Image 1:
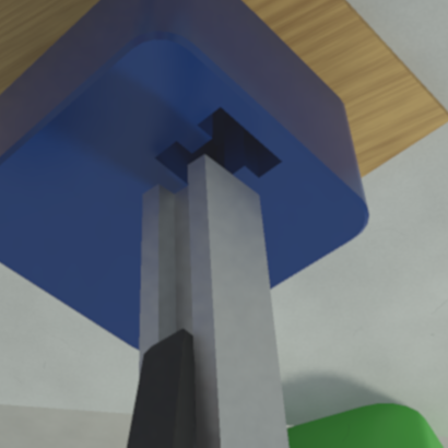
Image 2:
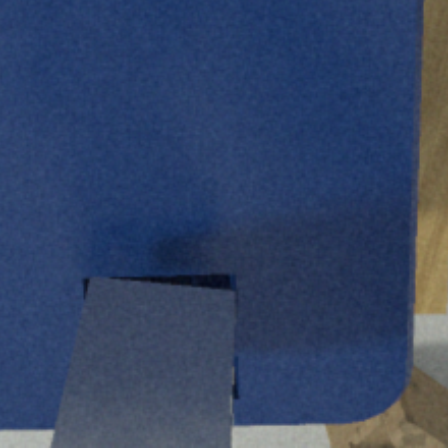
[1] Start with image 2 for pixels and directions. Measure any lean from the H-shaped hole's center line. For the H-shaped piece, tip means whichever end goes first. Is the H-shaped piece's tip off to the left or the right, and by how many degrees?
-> The right, 8°
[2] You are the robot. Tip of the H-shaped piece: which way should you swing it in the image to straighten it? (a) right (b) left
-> b
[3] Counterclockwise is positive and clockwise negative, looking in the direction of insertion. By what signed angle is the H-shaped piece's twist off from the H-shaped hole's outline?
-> -2°
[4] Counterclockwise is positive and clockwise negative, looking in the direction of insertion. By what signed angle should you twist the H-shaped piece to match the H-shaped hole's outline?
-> +2°
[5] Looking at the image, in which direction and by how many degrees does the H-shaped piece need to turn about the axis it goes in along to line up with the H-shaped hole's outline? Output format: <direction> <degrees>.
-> counterclockwise 2
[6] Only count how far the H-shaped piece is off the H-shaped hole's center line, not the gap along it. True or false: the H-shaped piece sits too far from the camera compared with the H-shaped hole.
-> False
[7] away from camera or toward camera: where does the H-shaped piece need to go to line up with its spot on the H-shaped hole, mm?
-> away from camera, 4.8 mm
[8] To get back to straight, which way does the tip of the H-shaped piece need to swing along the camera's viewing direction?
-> Toward the camera
